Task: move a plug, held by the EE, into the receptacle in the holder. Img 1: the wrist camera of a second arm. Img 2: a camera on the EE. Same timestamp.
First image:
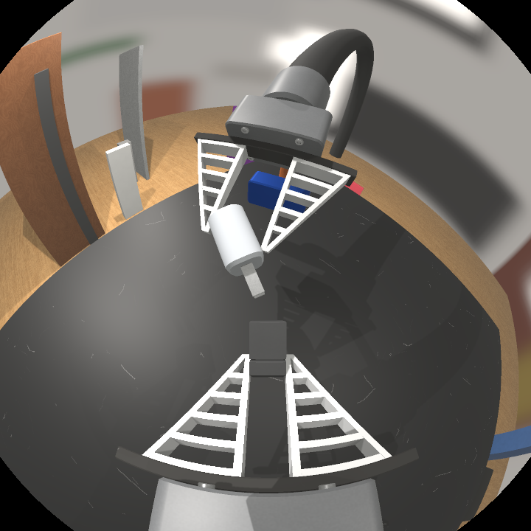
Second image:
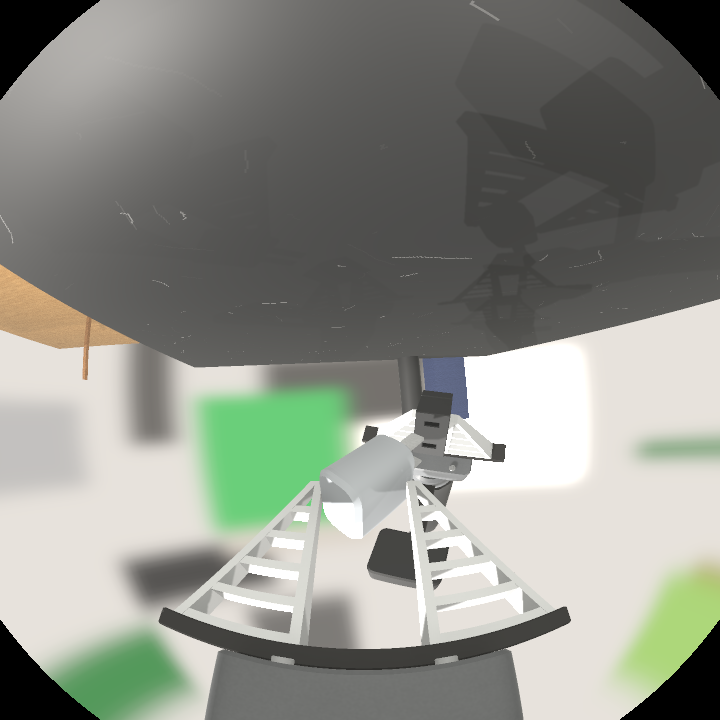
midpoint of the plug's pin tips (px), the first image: (259, 295)
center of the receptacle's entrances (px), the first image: (267, 320)
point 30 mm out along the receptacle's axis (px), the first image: (268, 263)
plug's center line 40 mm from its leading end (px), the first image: (231, 230)
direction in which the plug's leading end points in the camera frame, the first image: [0.40, 0.89, -0.21]
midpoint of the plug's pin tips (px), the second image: (417, 447)
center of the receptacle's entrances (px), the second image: (430, 435)
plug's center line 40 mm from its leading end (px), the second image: (354, 497)
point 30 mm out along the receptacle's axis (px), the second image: (420, 475)
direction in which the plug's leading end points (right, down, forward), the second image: [0.69, -0.25, 0.67]
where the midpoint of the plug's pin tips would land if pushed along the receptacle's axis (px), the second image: (421, 432)
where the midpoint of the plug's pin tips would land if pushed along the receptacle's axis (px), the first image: (259, 320)

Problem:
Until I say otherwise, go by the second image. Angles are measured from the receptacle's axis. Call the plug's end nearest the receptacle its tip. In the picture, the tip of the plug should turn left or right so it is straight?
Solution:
left

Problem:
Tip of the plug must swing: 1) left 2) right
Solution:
1

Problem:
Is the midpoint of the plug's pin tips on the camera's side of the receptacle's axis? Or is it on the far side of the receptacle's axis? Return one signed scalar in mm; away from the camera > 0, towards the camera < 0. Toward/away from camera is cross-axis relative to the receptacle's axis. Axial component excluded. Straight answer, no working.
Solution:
-0.7

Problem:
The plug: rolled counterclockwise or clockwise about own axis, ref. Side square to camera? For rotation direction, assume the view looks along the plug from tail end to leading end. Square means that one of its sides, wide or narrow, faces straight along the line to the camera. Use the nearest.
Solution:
counterclockwise

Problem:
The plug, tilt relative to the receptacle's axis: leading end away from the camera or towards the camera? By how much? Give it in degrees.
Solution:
towards, 4 deg

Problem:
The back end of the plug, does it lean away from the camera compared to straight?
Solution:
Yes

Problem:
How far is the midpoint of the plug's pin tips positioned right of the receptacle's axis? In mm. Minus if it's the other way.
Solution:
-4.5
